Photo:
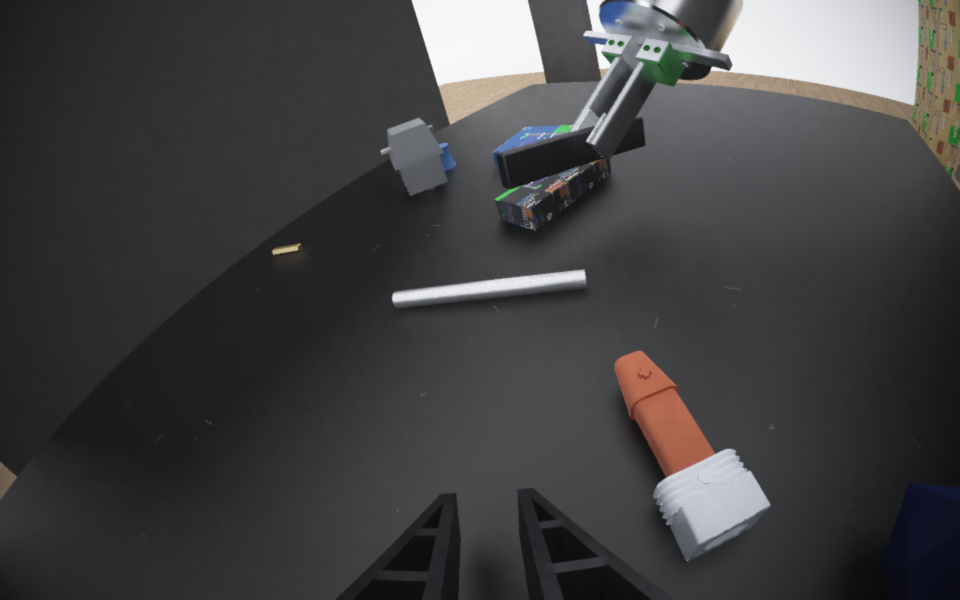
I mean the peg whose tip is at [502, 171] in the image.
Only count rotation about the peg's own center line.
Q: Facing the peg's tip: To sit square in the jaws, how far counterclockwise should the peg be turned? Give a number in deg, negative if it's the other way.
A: -11
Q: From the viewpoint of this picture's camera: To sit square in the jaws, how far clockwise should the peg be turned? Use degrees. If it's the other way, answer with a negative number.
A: 11
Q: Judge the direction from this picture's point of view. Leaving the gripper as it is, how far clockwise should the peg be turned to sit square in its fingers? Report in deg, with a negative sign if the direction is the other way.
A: 11
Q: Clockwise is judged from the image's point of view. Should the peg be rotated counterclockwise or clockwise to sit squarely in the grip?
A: clockwise
